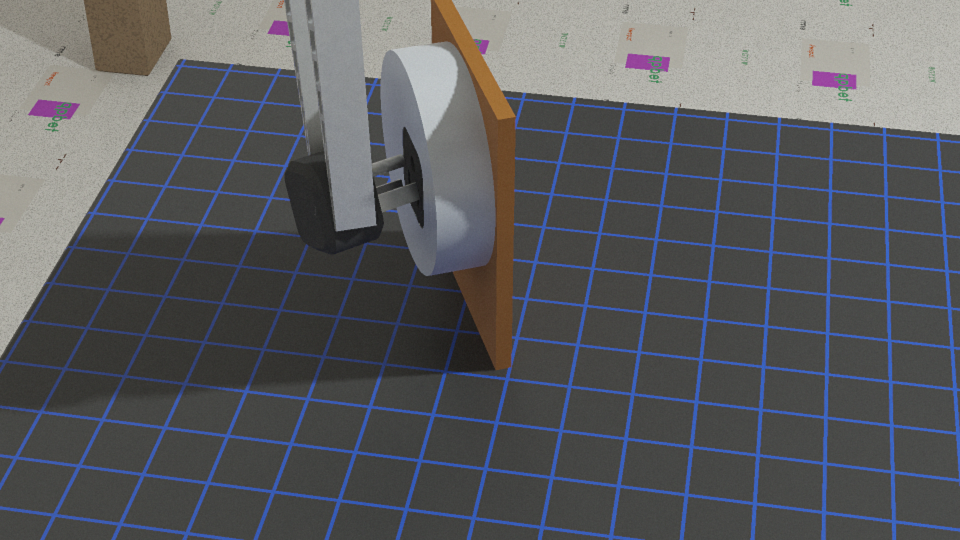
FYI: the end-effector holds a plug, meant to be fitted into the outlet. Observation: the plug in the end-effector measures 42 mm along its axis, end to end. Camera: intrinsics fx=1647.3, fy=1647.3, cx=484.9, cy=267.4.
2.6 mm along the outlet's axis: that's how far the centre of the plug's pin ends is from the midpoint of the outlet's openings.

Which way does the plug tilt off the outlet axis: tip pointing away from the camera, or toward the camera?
Away
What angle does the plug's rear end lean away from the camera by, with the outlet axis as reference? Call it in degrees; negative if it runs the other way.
-13
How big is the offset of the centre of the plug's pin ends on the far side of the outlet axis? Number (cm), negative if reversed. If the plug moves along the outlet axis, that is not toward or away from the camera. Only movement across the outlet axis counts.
-0.33
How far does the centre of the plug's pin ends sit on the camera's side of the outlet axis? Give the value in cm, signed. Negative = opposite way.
+0.33
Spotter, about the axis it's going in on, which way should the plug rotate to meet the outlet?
Clockwise
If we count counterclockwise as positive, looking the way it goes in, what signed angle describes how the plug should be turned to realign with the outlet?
-26°
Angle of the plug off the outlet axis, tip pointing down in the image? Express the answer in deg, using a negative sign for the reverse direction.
-8
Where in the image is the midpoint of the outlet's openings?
x=413, y=177
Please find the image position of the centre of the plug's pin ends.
x=407, y=175
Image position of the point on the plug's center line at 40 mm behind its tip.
x=308, y=208
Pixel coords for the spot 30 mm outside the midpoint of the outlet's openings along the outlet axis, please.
x=332, y=191
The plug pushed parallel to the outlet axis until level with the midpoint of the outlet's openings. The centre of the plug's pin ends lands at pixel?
x=414, y=174
